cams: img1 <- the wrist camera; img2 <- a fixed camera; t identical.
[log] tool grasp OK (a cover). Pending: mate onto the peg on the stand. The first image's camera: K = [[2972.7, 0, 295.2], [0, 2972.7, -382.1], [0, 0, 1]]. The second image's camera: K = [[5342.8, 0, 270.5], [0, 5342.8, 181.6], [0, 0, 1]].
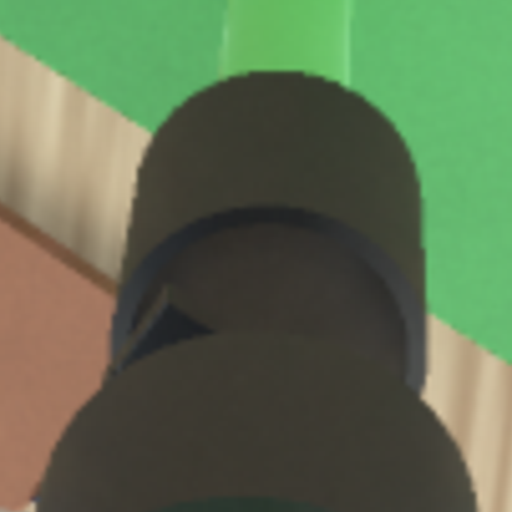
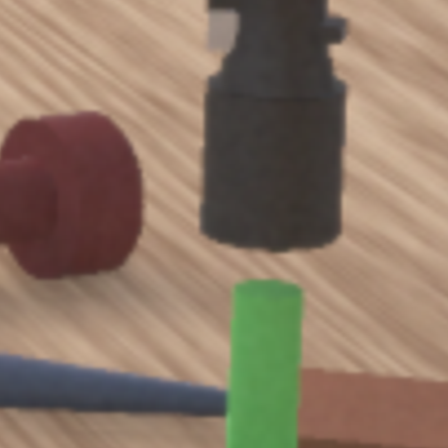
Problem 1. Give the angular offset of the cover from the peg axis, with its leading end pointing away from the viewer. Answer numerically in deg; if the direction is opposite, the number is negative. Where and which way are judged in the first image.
0
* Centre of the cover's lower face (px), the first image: [277, 202]
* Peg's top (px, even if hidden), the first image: [278, 153]
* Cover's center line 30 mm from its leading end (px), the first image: [261, 470]
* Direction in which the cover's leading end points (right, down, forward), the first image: [0.02, -0.24, 0.97]
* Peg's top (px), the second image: [268, 288]
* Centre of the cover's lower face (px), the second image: [270, 233]
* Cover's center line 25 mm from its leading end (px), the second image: [279, 27]
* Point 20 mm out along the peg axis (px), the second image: [276, 124]
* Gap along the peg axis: 6.8 mm
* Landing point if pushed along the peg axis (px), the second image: [267, 288]
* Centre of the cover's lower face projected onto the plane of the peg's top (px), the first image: [281, 153]
